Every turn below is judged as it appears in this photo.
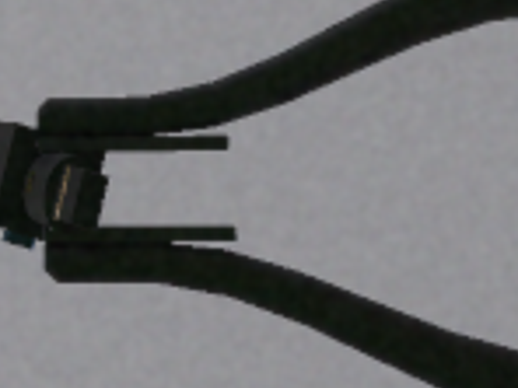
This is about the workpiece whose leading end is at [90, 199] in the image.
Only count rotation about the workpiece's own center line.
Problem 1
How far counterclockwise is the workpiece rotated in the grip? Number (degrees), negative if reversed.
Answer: -17
